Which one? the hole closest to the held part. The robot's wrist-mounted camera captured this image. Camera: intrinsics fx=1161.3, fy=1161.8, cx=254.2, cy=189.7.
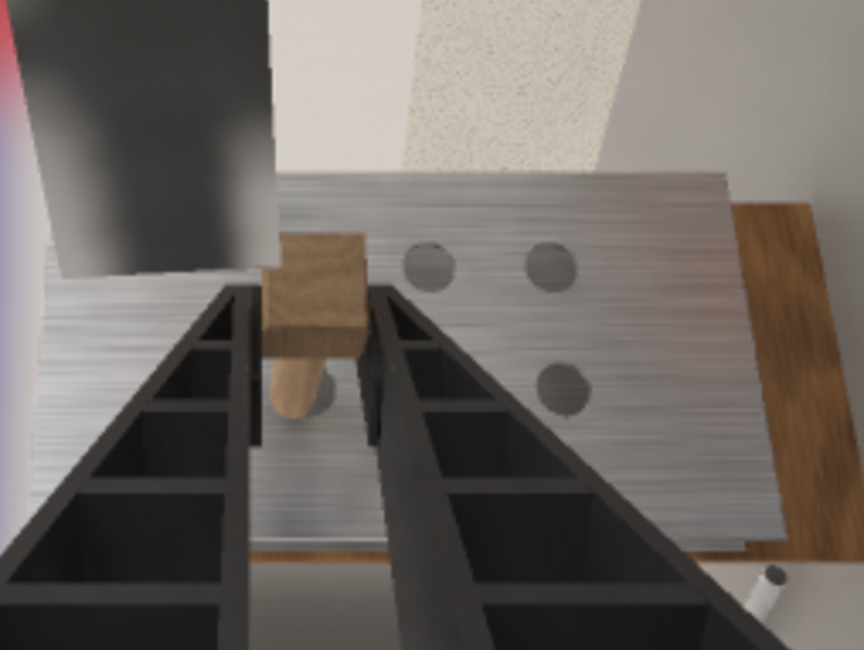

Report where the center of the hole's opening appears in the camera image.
[308, 388]
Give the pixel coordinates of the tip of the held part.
[292, 395]
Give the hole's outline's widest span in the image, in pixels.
55
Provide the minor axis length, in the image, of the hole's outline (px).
54
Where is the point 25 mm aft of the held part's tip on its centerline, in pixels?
[301, 352]
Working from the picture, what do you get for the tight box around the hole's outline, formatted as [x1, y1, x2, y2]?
[281, 362, 336, 416]
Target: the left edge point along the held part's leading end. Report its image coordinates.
[269, 395]
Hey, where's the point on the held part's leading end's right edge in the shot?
[315, 395]
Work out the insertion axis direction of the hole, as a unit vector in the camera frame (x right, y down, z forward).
[0.00, 0.38, 0.92]
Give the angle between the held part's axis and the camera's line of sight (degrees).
14
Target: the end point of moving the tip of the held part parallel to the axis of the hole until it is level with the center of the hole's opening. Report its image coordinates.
[291, 400]
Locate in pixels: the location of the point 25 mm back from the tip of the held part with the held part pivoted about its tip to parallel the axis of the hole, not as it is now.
[297, 356]
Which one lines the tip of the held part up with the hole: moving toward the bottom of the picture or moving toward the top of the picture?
Up
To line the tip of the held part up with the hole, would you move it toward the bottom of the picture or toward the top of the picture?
Up
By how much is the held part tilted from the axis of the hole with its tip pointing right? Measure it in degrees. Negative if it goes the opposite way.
-1
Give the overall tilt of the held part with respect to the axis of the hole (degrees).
2
